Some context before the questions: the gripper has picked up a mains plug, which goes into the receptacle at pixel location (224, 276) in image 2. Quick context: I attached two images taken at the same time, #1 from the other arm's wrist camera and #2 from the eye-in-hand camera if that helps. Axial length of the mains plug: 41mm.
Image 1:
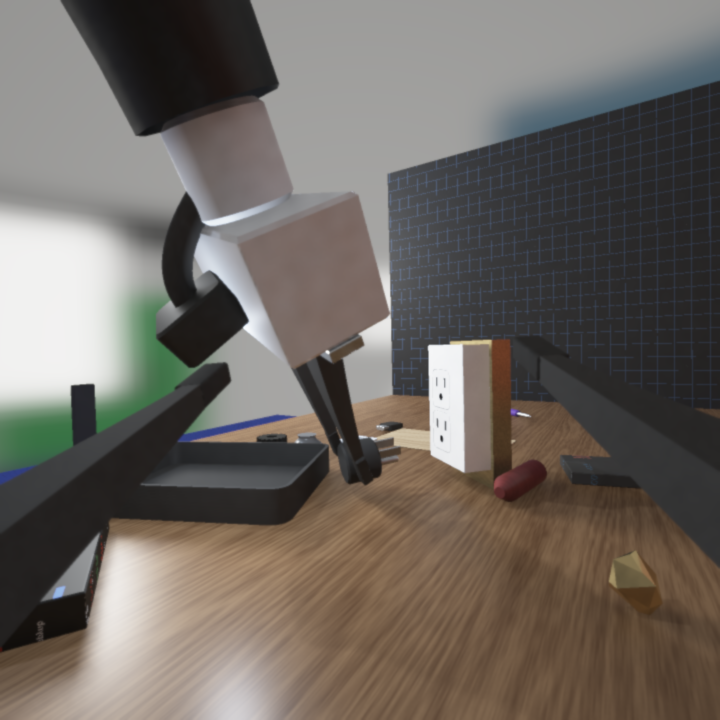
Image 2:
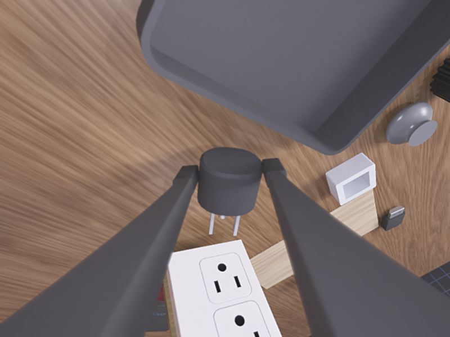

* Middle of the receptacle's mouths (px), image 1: [441, 431]
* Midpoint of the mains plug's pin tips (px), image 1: [397, 451]
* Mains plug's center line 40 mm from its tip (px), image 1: [344, 463]
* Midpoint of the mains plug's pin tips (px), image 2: [222, 223]
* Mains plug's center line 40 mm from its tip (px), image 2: [231, 162]
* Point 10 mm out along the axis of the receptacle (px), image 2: [227, 267]
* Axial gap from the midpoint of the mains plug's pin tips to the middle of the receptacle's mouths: 37.7 mm
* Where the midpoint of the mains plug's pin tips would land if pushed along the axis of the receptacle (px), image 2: [214, 261]
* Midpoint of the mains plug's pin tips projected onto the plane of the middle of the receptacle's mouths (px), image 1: [444, 446]
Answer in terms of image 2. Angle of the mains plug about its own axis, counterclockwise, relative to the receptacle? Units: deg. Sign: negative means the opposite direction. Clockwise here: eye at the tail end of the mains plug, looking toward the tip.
-17
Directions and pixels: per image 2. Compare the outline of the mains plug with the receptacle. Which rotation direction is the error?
Clockwise
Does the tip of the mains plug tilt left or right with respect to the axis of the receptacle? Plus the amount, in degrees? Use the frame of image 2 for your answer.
Right, 3°
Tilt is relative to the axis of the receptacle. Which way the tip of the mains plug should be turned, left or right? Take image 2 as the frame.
It should be turned to the left.
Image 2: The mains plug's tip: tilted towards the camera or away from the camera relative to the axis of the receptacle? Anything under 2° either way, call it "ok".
Towards
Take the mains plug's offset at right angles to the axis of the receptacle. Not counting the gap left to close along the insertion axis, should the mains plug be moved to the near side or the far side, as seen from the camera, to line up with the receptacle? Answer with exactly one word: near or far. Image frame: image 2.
near
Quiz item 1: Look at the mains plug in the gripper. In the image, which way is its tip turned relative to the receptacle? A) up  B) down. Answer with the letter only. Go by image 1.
A
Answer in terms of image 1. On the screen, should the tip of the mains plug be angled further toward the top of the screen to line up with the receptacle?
No
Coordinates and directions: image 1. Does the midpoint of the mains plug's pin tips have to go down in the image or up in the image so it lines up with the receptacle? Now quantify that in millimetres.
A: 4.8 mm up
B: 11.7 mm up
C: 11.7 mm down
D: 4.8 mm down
B
